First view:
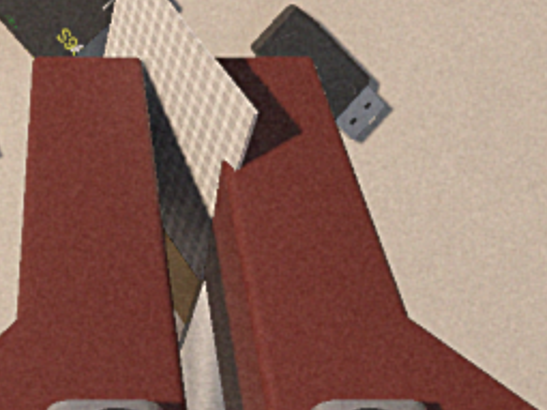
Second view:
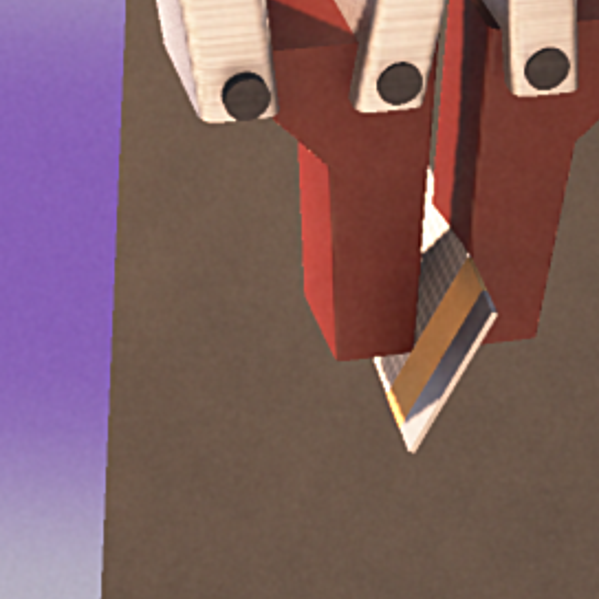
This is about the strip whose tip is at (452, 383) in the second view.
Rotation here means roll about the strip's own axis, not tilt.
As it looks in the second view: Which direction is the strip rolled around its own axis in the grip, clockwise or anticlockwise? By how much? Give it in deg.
clockwise, 24.4°
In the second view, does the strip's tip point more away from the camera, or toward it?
toward
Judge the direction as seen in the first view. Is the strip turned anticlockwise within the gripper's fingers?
yes
